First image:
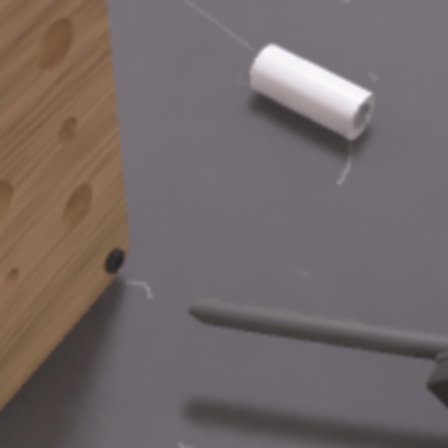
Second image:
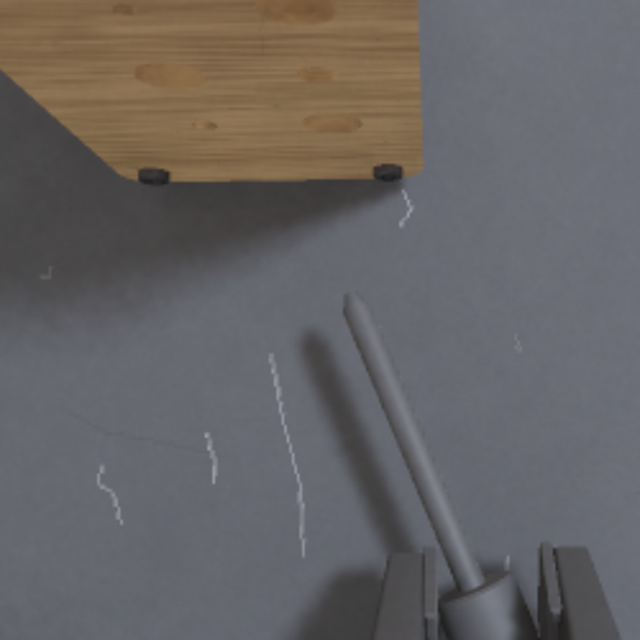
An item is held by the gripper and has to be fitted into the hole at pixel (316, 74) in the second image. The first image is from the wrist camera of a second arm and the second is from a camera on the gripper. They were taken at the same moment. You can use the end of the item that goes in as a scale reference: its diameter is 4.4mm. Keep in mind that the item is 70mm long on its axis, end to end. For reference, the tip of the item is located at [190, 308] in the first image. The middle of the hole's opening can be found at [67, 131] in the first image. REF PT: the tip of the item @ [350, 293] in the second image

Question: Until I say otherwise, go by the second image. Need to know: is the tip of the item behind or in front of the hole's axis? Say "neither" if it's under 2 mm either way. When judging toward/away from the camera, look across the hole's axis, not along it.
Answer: behind
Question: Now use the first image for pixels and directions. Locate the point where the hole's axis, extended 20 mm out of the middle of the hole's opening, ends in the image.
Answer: [180, 185]
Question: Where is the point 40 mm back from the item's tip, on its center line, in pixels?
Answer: [440, 347]
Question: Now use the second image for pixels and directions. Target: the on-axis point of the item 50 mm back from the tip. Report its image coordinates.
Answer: [477, 598]
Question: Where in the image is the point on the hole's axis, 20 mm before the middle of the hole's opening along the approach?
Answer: [324, 248]
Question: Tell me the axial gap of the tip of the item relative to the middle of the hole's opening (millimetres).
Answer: 20.4 mm
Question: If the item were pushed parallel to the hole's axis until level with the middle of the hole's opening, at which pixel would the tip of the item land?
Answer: [343, 153]
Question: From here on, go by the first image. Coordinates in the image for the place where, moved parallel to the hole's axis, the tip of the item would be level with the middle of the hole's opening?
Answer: [86, 254]
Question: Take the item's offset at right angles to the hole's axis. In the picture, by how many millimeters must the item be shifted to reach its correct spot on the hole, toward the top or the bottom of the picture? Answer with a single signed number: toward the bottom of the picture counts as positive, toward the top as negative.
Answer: -15.8 mm
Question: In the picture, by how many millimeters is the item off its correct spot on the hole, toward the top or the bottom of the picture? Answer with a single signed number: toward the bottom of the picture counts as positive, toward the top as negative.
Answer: +15.8 mm
